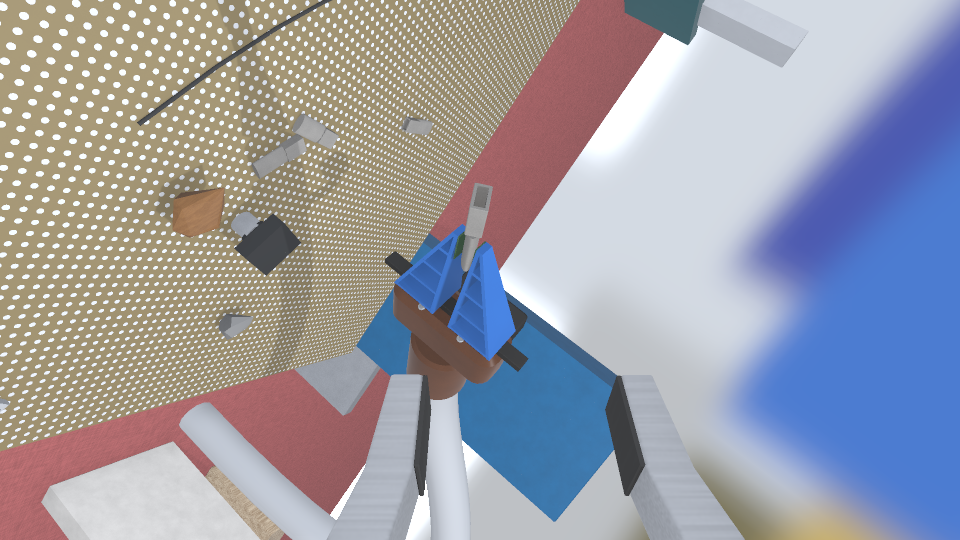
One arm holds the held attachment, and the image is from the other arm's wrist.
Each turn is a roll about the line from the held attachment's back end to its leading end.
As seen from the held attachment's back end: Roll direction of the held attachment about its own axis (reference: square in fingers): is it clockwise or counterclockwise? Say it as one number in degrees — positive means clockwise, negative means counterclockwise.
30

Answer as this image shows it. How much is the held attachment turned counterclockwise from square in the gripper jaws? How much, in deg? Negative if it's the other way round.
30

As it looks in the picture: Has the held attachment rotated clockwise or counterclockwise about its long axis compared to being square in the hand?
counterclockwise

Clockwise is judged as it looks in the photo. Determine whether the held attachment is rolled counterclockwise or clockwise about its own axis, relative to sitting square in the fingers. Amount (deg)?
counterclockwise, 30 degrees
